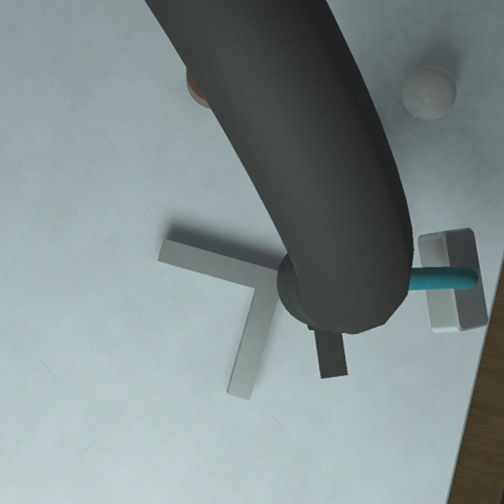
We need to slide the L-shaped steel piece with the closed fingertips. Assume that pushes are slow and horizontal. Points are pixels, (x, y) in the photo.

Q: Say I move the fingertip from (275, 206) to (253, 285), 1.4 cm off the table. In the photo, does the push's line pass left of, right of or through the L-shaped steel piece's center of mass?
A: Right of it

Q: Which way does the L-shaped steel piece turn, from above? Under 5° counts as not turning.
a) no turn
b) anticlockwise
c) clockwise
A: c
